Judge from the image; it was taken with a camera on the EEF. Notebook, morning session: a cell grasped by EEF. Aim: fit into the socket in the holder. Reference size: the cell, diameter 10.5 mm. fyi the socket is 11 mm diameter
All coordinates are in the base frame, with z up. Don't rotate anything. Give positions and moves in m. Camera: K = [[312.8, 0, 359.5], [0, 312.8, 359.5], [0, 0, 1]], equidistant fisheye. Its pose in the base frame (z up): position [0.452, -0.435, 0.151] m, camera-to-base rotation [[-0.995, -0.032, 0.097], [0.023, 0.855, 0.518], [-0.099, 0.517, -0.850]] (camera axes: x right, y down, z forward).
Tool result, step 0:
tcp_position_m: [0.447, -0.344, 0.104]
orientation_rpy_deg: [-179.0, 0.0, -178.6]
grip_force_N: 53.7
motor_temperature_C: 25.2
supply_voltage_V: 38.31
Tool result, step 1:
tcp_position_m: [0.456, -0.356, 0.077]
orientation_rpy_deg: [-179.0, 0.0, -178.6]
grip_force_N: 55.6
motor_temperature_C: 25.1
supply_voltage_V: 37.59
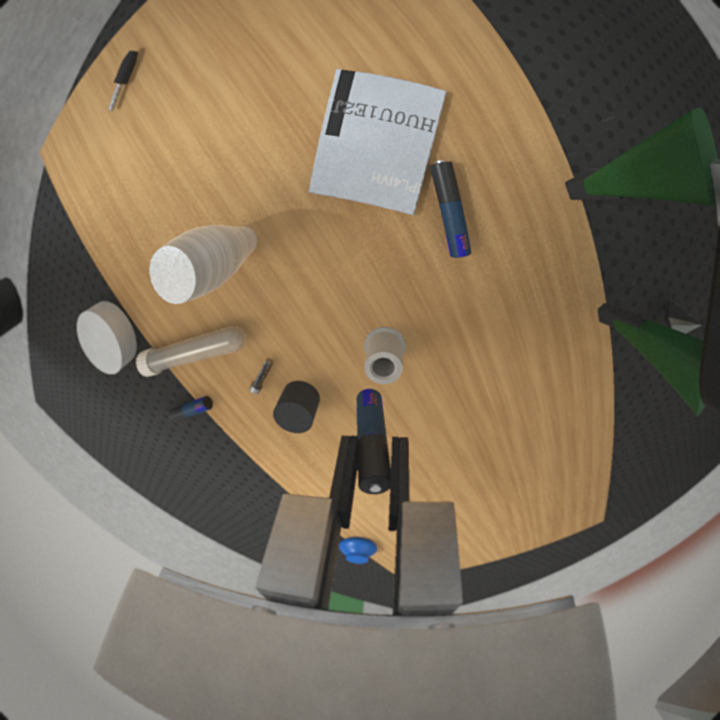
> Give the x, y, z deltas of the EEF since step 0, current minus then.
[0.009, -0.012, -0.027]
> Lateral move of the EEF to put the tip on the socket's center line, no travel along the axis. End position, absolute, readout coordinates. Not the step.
[0.451, -0.354, 0.077]
